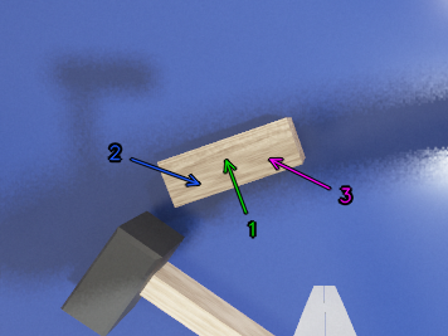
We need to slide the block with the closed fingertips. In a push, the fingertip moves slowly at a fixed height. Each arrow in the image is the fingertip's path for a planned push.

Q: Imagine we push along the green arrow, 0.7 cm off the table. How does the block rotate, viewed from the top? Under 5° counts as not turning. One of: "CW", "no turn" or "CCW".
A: CW

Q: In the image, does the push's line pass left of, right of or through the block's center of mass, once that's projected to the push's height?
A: Left of it

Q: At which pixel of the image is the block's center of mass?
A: (236, 159)

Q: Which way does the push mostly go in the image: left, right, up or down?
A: up

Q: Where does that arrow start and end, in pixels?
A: From (245, 212) to (226, 160)
